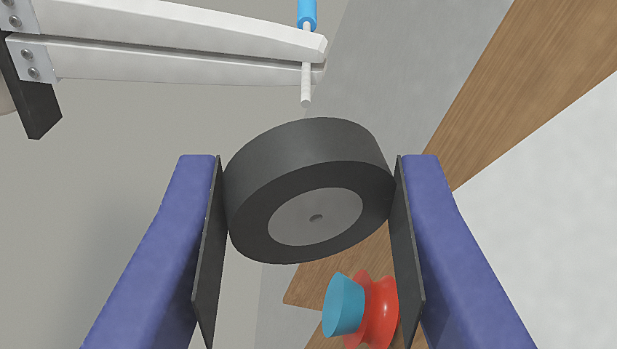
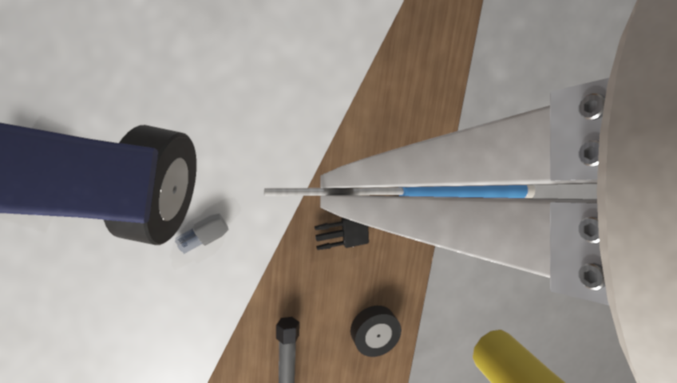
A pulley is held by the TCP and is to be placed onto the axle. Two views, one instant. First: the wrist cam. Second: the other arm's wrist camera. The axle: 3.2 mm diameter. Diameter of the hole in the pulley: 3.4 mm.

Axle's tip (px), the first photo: (305, 104)
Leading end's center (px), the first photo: (301, 174)
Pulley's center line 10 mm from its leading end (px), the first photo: (311, 204)
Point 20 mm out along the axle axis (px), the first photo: (305, 141)
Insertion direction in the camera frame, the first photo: [0.00, -0.63, 0.78]
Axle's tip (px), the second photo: (264, 192)
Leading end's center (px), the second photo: (174, 189)
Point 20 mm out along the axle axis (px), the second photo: (212, 192)
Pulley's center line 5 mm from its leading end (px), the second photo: (161, 186)
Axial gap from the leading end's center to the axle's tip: 3.3 cm
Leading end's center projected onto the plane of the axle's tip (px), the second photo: (264, 189)
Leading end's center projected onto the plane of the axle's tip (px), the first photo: (302, 107)

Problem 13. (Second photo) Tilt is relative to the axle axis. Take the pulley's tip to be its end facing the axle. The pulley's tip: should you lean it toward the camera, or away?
away

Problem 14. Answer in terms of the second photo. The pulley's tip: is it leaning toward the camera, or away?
toward

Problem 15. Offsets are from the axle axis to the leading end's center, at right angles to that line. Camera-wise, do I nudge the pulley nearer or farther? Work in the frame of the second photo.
farther

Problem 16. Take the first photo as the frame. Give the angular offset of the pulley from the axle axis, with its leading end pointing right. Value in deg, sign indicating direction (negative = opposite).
-15
